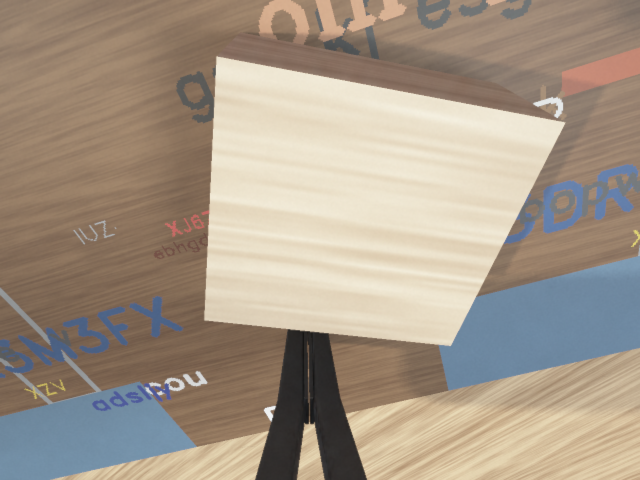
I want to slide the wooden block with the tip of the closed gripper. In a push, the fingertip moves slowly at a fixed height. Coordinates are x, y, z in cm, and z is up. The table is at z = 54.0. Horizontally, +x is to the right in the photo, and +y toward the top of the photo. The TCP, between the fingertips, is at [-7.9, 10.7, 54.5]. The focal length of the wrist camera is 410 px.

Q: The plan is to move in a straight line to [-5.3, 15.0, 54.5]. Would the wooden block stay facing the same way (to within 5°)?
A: No

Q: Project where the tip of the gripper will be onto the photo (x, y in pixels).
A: [408, 216]

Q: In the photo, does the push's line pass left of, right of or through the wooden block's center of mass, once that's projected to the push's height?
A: Right of it

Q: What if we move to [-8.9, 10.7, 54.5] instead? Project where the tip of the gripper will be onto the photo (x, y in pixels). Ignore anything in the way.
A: [274, 340]

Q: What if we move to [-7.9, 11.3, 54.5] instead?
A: [307, 326]
